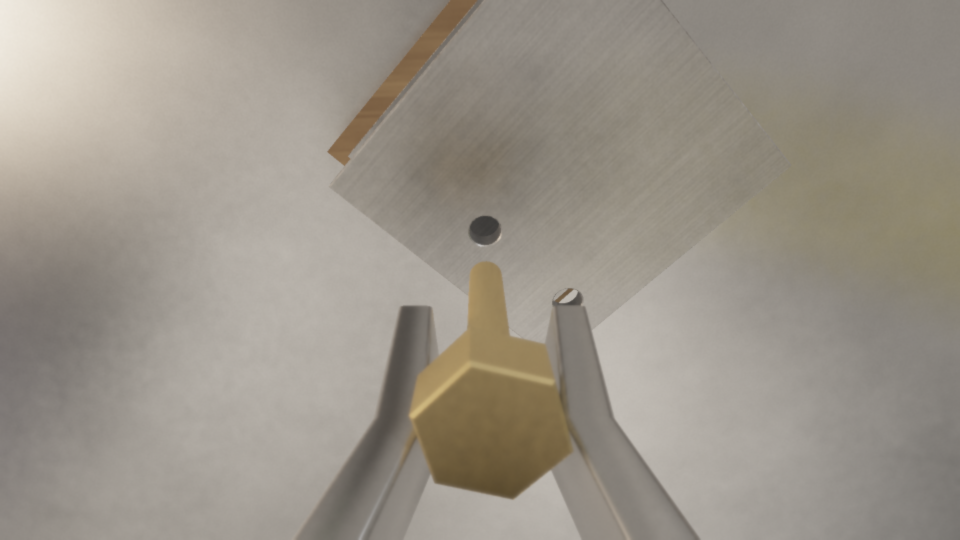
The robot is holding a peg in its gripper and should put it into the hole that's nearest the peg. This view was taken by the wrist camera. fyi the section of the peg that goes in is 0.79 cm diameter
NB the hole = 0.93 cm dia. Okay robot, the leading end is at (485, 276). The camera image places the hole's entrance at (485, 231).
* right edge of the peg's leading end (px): (501, 274)
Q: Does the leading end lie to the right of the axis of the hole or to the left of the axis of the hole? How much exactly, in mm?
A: 1.3 mm left
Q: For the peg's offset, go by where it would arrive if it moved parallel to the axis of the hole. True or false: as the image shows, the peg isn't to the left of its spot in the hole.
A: False
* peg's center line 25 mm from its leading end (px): (487, 318)
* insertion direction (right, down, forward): [-0.04, -0.47, 0.88]
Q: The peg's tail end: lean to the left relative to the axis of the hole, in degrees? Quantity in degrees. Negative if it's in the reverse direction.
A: 1.2
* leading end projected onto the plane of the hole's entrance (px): (480, 231)
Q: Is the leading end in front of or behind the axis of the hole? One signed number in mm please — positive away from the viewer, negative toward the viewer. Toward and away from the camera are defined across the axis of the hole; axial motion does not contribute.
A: -0.2
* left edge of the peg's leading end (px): (469, 278)
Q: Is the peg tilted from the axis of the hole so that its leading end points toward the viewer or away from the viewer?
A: away
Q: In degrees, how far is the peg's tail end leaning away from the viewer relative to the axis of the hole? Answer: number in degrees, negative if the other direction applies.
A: -9.4
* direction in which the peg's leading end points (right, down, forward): [0.00, -0.32, 0.95]
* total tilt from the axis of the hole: 9.5°
